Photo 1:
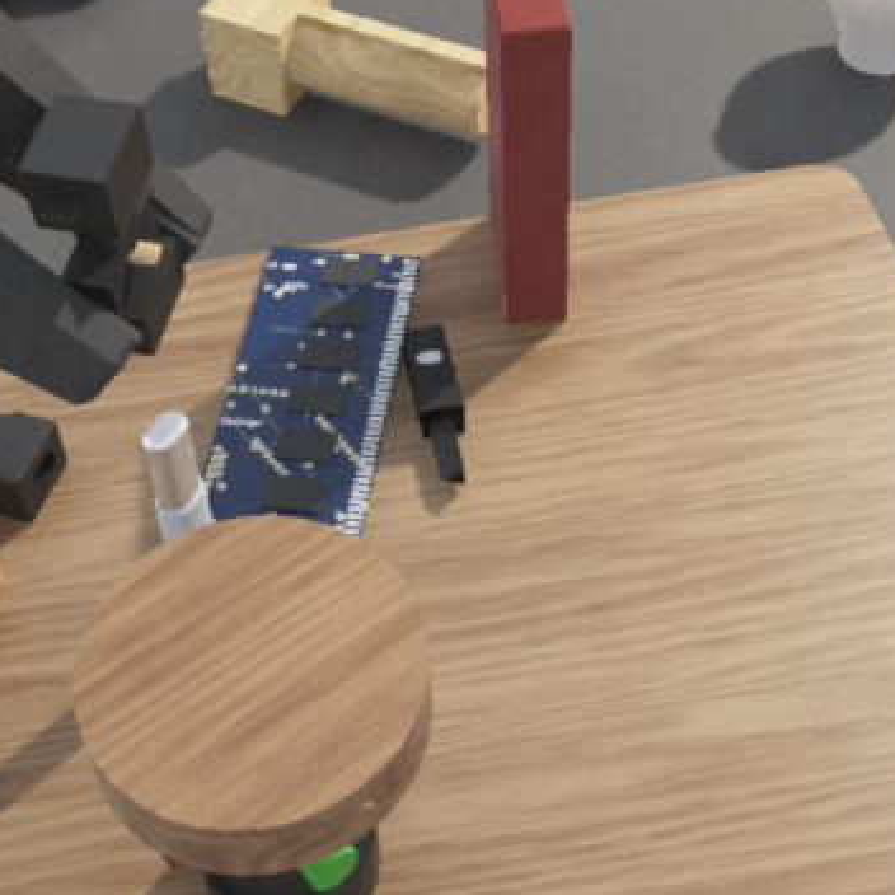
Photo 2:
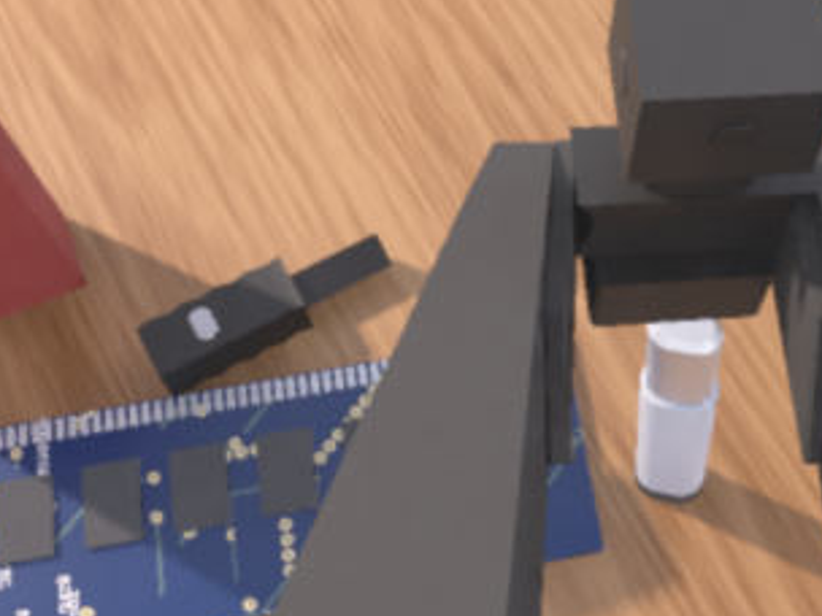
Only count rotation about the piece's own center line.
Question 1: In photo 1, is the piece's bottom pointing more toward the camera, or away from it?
away

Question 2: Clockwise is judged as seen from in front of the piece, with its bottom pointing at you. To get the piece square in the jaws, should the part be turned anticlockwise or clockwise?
anticlockwise
